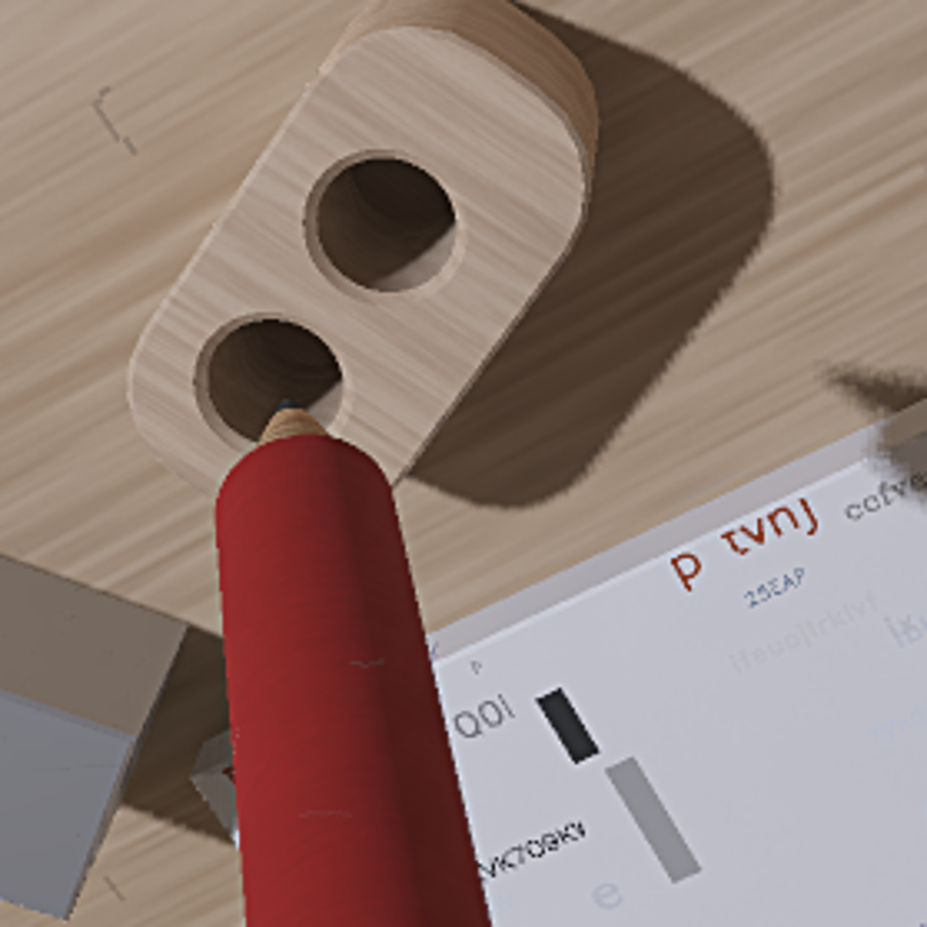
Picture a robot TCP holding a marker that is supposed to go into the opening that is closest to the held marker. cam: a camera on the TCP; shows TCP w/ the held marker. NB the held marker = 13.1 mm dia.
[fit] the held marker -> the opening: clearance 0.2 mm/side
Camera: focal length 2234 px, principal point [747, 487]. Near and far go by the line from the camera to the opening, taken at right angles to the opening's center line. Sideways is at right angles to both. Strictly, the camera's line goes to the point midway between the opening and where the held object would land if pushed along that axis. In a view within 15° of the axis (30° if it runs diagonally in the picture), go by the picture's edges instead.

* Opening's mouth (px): [385, 228]
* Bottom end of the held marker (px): [288, 405]
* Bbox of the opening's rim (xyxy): [315, 160, 455, 295]
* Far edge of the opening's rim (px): [359, 289]
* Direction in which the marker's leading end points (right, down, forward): [-0.24, -0.45, 0.86]
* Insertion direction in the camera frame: [-0.03, -0.39, 0.92]
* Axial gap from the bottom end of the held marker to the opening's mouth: 38.9 mm
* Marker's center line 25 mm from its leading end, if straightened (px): [233, 530]
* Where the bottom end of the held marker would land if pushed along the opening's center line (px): [351, 263]
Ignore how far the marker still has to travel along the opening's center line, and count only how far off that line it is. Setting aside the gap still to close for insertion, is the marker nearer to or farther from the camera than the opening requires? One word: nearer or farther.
farther
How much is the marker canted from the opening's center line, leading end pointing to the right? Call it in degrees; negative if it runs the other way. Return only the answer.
-13
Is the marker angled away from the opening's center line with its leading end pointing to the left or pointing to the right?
Left
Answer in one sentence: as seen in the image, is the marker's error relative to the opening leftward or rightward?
Its error is leftward.
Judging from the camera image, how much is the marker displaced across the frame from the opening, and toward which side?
1.6 mm toward the left
